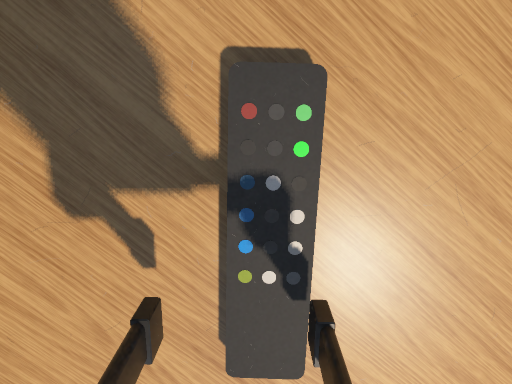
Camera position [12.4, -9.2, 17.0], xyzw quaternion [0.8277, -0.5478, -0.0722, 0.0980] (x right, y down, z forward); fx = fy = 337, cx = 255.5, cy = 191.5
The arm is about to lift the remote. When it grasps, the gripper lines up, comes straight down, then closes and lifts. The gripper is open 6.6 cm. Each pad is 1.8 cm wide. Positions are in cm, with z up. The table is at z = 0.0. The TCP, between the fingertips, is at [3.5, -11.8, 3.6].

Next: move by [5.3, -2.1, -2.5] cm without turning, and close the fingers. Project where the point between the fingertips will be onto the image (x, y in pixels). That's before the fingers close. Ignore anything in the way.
[319, 217]

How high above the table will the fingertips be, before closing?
1.1 cm

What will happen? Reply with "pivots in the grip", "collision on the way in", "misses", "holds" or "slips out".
collision on the way in

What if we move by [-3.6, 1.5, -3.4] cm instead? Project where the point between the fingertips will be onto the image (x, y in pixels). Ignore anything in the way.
[192, 324]

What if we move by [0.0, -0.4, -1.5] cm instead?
[244, 303]
